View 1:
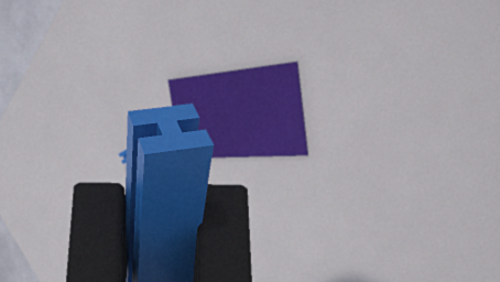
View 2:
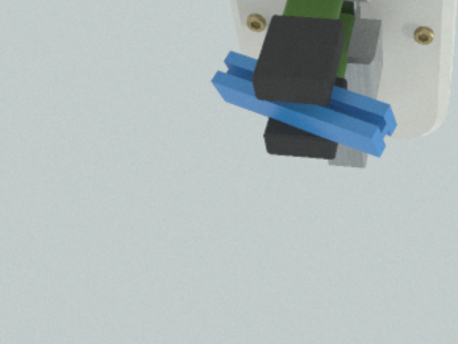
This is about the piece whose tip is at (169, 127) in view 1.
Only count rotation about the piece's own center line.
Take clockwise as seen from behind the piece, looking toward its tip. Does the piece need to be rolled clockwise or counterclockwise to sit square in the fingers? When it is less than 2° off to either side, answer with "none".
counterclockwise
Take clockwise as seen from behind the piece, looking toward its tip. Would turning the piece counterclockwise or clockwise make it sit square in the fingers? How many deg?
counterclockwise, 16°
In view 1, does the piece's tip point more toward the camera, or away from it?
toward
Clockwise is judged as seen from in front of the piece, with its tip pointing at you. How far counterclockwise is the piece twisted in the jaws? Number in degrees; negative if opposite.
16
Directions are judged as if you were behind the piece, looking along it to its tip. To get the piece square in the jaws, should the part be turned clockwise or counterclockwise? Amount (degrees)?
counterclockwise, 16°
